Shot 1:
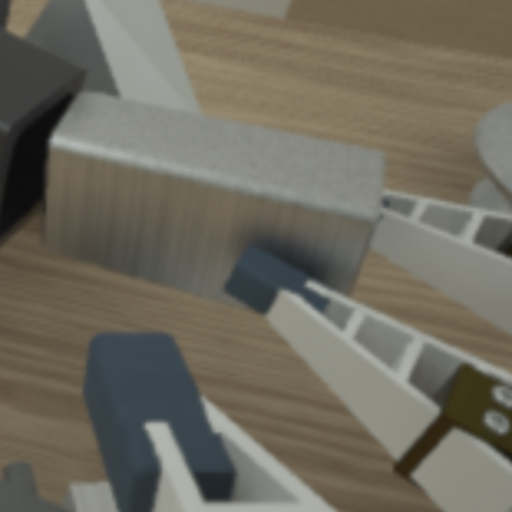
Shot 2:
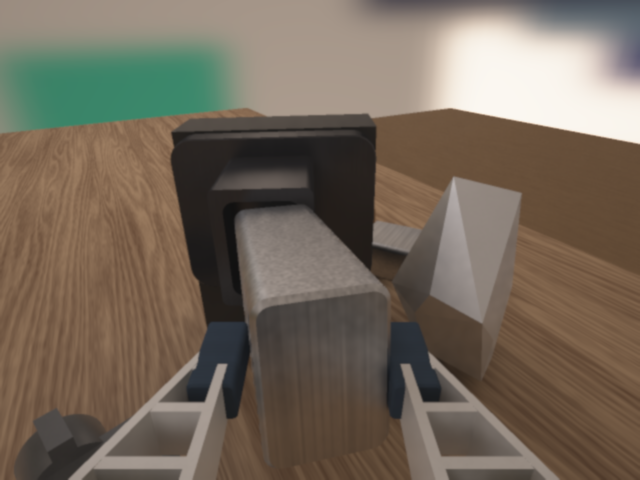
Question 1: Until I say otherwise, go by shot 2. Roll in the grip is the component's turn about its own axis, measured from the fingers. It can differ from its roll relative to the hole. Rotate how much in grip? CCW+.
-3°
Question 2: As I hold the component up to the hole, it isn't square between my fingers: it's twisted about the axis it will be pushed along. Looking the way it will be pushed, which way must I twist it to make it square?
Clockwise
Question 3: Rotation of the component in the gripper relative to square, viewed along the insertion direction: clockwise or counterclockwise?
Counterclockwise
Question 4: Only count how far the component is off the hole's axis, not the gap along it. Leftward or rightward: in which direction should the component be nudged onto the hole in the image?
Leftward
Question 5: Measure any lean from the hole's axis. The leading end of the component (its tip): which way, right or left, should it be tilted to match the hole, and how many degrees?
Right, 10°
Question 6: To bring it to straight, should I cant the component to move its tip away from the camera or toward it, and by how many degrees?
Tip toward the camera, 12°
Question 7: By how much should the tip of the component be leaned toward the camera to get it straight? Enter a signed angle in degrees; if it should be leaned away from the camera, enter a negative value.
12°
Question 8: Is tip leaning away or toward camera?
away
